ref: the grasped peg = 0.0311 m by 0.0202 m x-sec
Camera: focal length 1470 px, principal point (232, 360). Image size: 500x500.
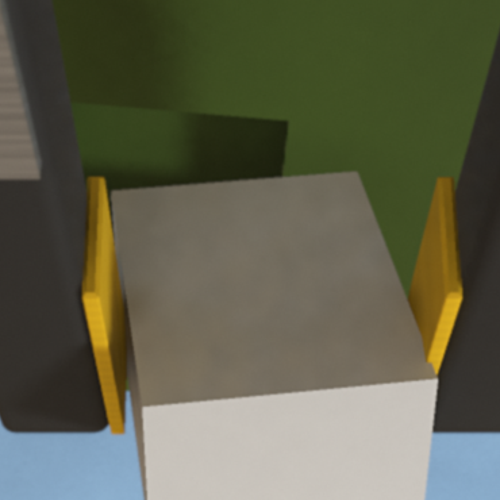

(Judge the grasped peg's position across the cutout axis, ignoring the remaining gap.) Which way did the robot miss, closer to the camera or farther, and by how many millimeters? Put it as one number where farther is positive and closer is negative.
-5.4 mm
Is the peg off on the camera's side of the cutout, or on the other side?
the camera's side
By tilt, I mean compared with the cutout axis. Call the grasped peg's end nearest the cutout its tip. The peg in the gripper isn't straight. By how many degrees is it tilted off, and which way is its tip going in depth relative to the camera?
1.6°, tip away from the camera
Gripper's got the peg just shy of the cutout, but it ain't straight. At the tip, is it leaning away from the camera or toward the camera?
Away
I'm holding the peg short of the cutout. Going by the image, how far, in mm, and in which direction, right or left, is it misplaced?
10.8 mm, right
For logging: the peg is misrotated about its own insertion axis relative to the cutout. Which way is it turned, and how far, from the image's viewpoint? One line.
counterclockwise 4.4 degrees
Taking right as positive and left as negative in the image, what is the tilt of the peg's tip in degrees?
-10.2°
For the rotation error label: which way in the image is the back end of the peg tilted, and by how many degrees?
Right, 10.2°
